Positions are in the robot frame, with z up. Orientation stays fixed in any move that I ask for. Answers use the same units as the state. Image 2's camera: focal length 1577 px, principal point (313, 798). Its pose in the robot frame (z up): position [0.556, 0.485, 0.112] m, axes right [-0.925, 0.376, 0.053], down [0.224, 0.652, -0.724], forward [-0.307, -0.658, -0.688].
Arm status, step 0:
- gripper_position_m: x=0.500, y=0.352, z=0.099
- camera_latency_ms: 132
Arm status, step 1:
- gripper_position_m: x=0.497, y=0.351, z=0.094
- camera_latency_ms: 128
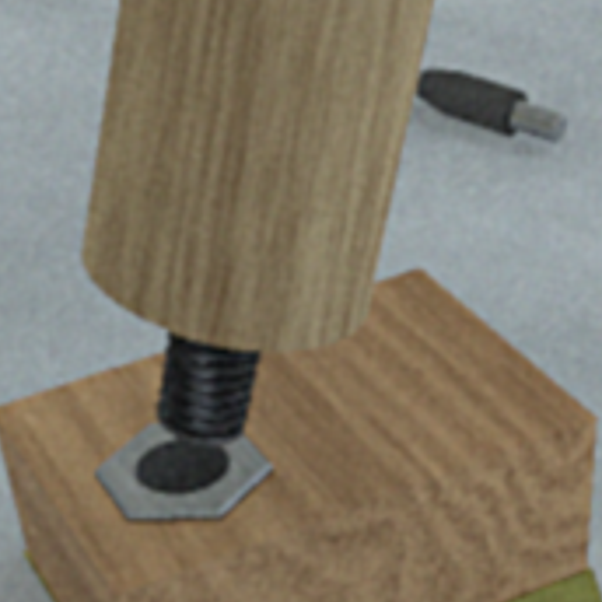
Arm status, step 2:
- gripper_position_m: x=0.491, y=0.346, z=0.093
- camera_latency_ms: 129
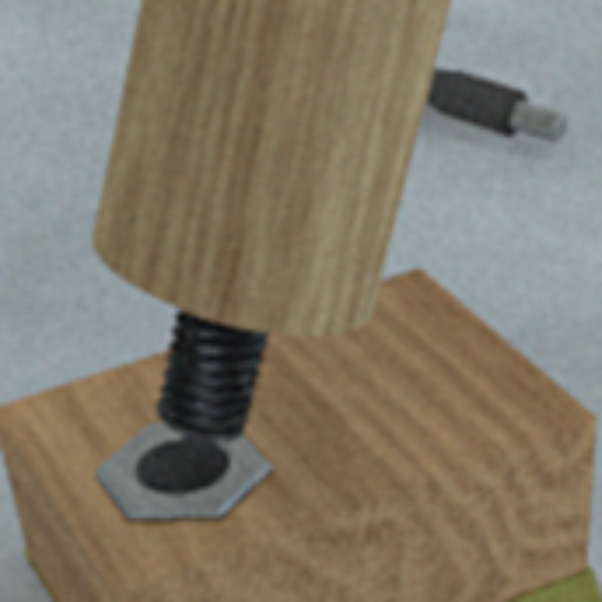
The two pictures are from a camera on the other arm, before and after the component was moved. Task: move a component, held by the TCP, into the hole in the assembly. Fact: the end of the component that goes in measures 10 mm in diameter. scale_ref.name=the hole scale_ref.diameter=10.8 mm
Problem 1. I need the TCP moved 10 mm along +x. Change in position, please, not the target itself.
x=0.010, y=0.000, z=0.000
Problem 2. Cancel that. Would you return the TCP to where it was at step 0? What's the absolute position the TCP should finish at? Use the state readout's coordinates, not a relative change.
x=0.500, y=0.352, z=0.099
